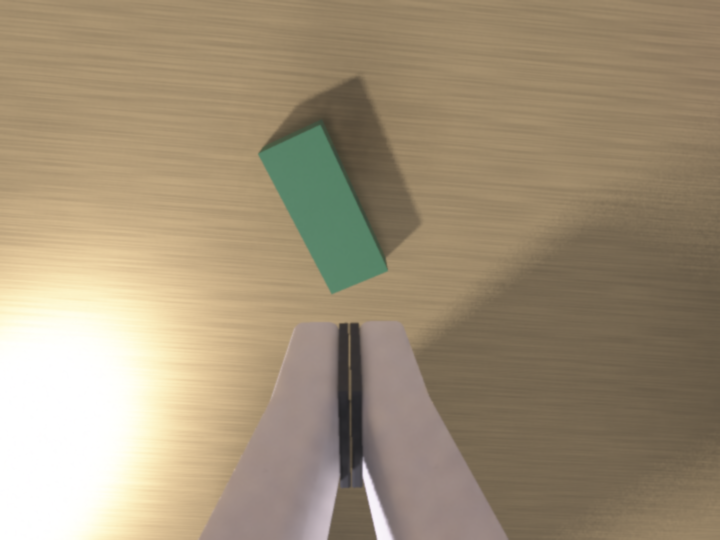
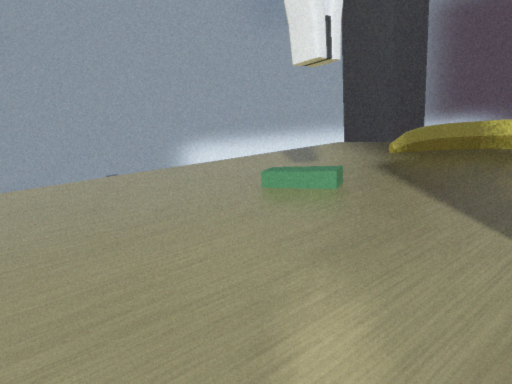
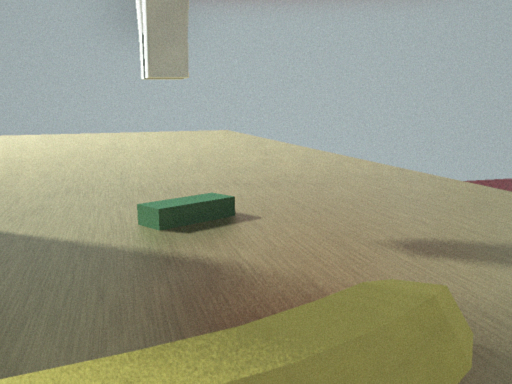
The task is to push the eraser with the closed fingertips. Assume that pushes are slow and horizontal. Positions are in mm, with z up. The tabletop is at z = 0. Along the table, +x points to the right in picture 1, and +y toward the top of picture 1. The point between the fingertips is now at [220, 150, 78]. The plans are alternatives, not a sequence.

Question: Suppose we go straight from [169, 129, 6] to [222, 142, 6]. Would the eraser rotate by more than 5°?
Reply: Yes.

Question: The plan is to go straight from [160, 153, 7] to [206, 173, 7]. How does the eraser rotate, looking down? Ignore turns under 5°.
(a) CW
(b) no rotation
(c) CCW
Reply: a

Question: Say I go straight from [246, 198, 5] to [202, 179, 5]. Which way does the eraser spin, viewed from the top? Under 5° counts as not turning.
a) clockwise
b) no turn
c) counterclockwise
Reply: c

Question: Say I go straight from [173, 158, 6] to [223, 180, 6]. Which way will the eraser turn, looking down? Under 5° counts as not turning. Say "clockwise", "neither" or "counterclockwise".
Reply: clockwise

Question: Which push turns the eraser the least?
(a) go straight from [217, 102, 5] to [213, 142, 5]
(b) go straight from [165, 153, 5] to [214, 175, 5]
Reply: (a)

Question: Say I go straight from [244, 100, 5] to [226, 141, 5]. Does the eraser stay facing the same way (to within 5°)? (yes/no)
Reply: yes
